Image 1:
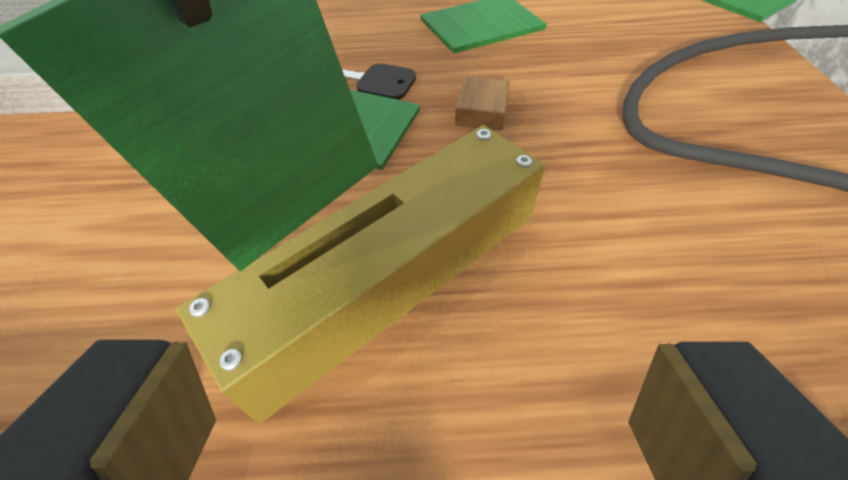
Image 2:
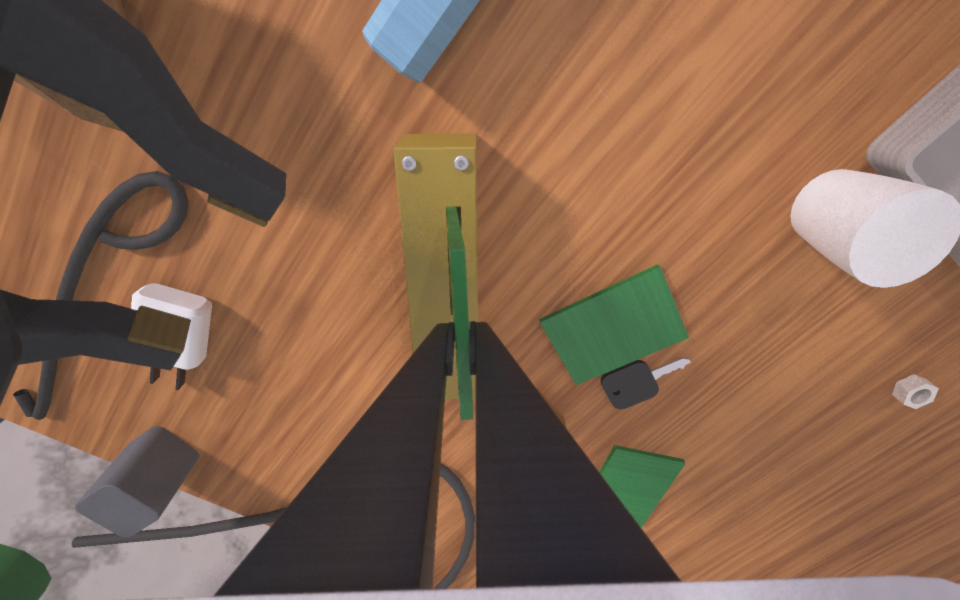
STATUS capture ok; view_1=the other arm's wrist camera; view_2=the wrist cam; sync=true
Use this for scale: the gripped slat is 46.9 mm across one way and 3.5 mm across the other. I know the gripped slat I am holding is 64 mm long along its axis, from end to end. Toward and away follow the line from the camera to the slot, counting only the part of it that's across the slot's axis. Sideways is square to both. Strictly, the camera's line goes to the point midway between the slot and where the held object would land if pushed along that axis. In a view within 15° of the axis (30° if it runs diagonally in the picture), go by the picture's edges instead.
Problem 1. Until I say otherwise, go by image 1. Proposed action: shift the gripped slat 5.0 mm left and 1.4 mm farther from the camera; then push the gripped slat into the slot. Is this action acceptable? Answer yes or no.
No. That move goes the wrong way. Tilt the gripped slat's back end 9.6° right, pivoting on its leading end. Shift the gripped slat 5.0 mm right and 1.4 mm farther from the camera. Then push it straight in.
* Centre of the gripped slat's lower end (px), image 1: (310, 213)
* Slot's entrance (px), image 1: (335, 237)
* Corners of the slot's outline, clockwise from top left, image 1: (258, 275), (393, 193), (404, 203), (268, 289)
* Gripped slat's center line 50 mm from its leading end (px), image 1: (202, 43)
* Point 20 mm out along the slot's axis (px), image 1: (322, 191)
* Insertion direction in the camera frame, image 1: [0.02, 0.61, 0.79]
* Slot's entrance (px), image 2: (455, 264)
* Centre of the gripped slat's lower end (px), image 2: (454, 267)
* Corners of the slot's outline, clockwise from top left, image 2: (445, 206), (460, 206), (463, 314), (450, 315)
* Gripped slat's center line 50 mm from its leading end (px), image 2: (460, 318)
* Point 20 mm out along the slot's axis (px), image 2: (453, 286)
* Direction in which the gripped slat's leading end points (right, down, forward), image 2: [-0.09, -0.33, 0.94]
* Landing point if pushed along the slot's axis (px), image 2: (455, 252)
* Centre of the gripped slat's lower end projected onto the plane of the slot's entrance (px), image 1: (320, 245)
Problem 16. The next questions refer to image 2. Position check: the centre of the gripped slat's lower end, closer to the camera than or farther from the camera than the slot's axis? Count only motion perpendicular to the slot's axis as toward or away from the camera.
Closer
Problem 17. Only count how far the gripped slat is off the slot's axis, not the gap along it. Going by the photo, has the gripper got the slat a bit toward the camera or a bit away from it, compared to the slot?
A bit toward the camera, 5.2 mm.
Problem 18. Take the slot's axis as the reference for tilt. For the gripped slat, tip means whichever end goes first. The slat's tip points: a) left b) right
a
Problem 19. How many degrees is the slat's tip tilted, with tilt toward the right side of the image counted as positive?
-3.2°
